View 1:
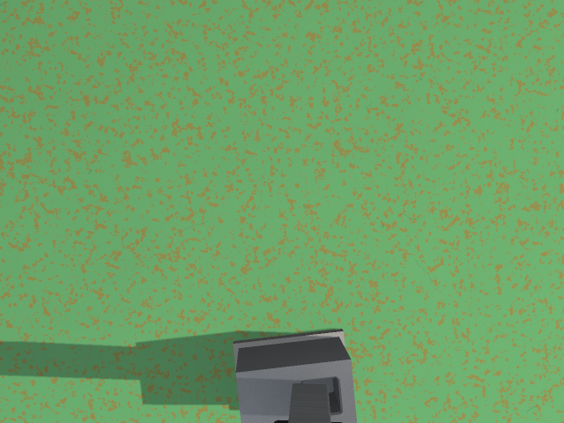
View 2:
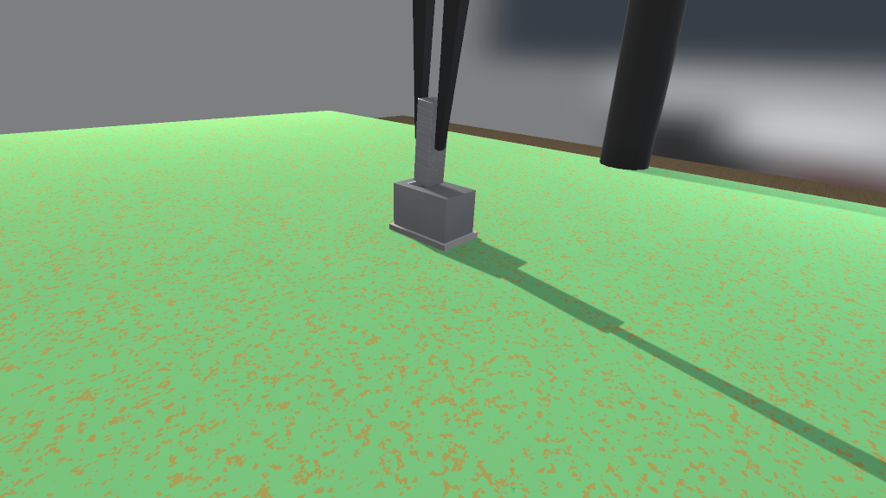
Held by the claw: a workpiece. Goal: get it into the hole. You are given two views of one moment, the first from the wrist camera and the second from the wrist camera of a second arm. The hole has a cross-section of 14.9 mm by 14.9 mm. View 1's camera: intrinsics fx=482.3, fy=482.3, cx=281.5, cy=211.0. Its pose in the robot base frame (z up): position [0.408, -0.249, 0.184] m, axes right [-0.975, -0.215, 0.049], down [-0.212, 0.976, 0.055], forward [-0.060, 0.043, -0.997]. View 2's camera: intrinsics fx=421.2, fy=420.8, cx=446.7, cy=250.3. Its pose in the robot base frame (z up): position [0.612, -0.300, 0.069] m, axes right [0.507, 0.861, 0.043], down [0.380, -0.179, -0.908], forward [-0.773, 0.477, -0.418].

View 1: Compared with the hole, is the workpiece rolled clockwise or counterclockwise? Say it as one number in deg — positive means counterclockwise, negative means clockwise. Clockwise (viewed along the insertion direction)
-6
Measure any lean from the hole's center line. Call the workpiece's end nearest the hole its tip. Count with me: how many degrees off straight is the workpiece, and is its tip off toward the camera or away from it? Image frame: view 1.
4 degrees, away from the camera.
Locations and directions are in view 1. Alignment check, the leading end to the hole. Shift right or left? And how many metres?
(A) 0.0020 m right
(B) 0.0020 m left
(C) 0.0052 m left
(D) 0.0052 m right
D
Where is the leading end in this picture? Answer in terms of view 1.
[309, 401]
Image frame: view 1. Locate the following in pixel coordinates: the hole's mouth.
[321, 397]
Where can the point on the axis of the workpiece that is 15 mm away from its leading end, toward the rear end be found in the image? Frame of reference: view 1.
[309, 417]
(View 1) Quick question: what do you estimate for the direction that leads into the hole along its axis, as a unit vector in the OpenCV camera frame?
[-0.05, -0.06, 1.00]
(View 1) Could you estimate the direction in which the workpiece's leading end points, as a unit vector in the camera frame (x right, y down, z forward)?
[0.06, -0.02, 1.00]
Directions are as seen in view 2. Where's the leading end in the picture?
[428, 181]
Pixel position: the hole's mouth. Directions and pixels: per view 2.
[422, 183]
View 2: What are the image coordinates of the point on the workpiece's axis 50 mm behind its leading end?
[433, 104]
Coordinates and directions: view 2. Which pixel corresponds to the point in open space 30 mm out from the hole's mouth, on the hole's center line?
[423, 138]
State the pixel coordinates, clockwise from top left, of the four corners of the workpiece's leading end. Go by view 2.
[413, 179], [429, 176], [443, 183], [427, 187]
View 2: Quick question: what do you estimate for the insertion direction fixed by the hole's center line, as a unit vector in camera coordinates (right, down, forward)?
[-0.04, 0.91, 0.42]
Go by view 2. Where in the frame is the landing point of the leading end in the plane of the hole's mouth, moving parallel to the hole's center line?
[428, 184]
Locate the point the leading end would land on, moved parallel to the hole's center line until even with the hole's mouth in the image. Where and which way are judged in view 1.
[309, 398]
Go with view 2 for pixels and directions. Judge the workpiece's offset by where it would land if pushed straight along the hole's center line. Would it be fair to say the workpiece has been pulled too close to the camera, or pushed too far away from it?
pulled
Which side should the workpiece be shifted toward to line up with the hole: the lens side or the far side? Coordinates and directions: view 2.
the far side
